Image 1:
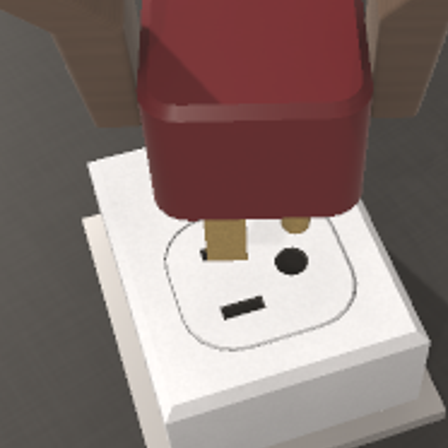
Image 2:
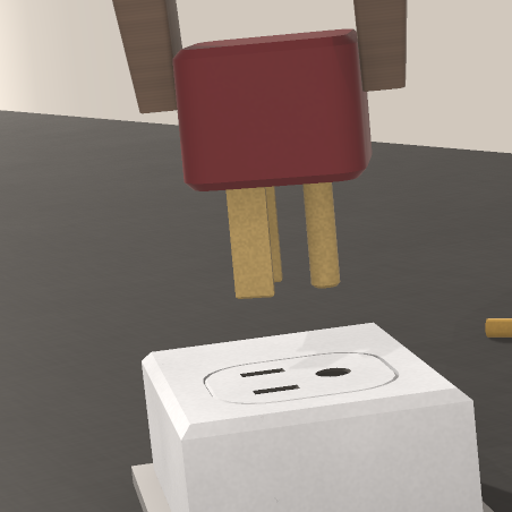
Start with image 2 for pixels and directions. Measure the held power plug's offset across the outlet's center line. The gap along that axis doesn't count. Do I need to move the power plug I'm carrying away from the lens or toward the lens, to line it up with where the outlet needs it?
I need to move it away from the lens.
